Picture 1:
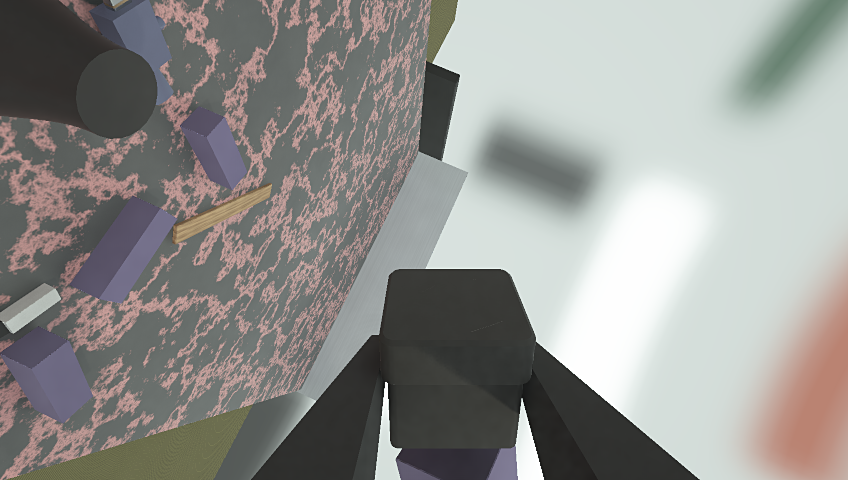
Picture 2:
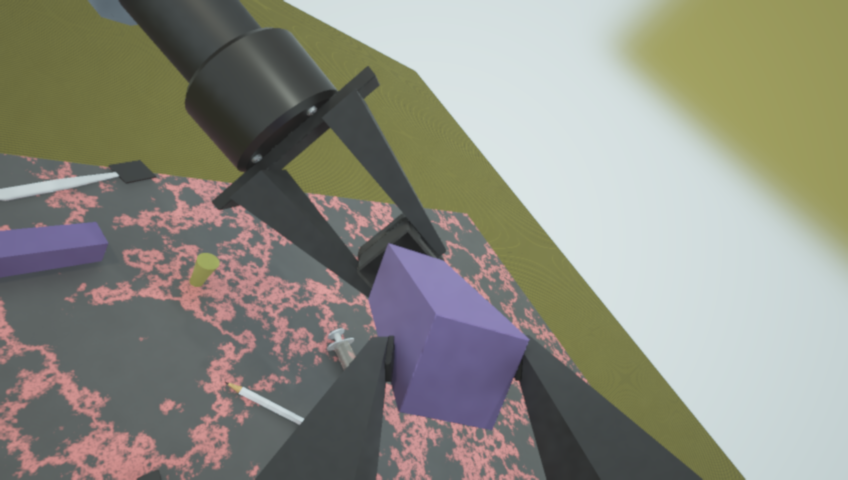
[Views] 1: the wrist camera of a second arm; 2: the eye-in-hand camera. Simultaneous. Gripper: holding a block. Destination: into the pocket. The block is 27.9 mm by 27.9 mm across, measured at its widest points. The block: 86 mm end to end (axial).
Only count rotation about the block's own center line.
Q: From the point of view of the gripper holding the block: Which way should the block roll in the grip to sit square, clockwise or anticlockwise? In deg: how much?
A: 21° anticlockwise

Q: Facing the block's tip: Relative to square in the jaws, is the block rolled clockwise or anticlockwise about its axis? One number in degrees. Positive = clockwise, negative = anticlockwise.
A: -21

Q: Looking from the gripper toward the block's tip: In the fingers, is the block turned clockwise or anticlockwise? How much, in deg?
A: 21° clockwise
